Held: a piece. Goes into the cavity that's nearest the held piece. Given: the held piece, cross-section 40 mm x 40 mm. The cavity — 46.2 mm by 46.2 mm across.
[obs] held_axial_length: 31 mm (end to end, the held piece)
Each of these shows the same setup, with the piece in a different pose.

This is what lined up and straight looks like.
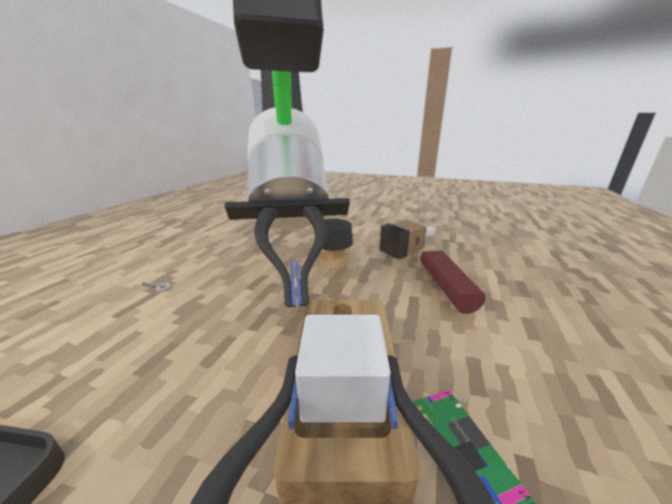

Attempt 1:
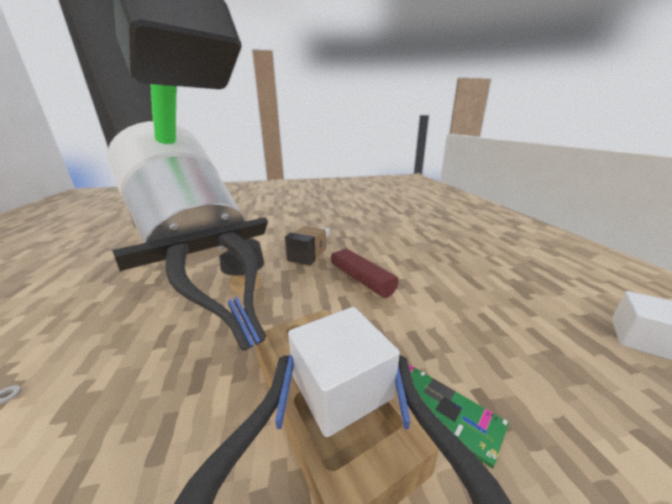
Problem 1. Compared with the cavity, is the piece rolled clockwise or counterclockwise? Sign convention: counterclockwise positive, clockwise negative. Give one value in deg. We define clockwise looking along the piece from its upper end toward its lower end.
0

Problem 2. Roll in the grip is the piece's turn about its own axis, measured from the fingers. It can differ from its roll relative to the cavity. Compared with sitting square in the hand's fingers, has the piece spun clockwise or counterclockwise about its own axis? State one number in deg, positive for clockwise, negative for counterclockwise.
-31

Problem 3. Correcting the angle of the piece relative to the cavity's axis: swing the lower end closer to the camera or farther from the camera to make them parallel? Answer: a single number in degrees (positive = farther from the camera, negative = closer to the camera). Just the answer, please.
0

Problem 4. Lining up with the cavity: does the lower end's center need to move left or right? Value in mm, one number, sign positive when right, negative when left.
2.3
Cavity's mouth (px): (345, 409)
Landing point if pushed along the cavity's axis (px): (341, 407)
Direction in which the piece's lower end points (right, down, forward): [0.00, 0.90, 0.43]

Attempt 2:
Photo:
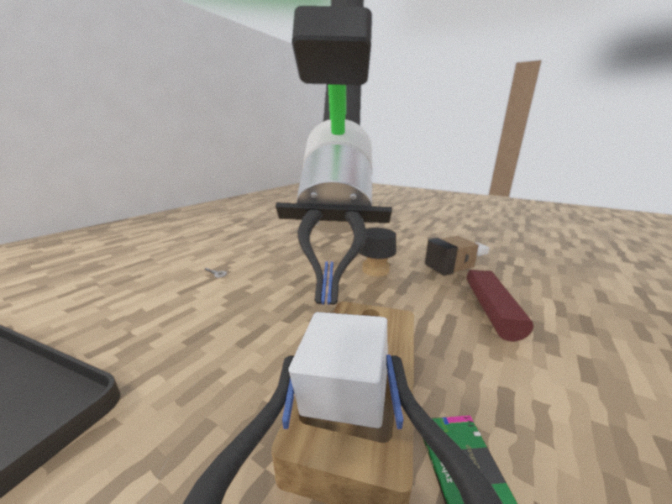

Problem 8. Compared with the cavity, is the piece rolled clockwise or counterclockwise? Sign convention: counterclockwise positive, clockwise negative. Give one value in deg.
1

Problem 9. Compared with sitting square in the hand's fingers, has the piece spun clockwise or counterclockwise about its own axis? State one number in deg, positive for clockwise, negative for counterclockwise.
12

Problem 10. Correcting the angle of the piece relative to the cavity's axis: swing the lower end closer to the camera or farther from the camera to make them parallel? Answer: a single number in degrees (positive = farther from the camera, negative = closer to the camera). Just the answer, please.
-4

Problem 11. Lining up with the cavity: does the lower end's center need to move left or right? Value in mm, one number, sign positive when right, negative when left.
2.7
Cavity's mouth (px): (351, 392)
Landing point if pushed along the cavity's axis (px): (346, 394)
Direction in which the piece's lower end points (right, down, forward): [0.09, 0.89, 0.44]

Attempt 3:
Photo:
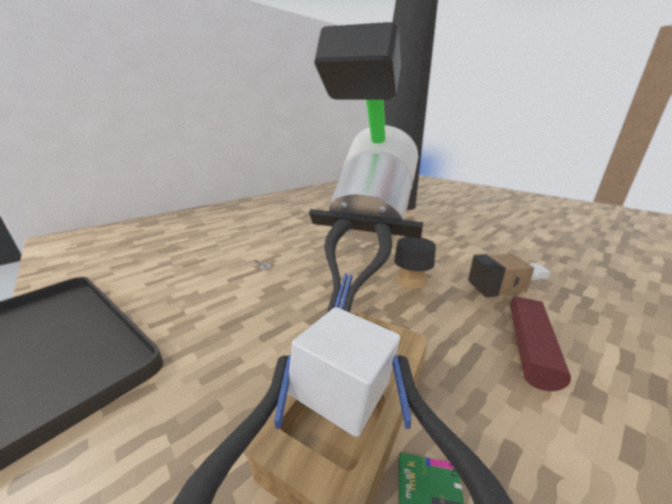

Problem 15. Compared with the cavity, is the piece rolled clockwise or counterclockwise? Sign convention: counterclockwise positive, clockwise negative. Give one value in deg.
-1

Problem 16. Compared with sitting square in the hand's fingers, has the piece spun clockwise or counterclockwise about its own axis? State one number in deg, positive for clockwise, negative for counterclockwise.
29

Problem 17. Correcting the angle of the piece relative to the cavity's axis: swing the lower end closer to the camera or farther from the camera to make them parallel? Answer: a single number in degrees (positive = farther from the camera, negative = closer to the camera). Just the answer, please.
5

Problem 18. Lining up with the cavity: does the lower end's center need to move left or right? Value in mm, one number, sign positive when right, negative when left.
-3.4
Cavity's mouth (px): (334, 410)
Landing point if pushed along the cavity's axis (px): (340, 414)
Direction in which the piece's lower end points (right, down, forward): [-0.14, 0.93, 0.34]

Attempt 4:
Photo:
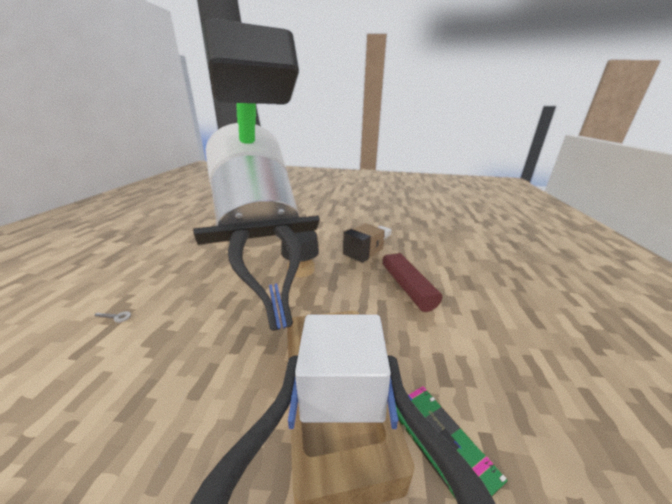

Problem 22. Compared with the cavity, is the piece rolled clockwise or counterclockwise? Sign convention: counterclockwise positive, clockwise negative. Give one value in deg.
-11

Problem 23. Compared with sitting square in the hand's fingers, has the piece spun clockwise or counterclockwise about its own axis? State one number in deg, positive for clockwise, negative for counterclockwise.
0

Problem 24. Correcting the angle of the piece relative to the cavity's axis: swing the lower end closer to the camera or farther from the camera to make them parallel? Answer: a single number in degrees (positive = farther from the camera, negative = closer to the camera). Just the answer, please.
3

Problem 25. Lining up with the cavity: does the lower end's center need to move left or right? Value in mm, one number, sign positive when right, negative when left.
-1.5
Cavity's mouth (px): (339, 408)
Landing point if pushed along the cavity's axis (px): (341, 420)
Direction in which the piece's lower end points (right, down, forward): [0.00, 0.91, 0.42]
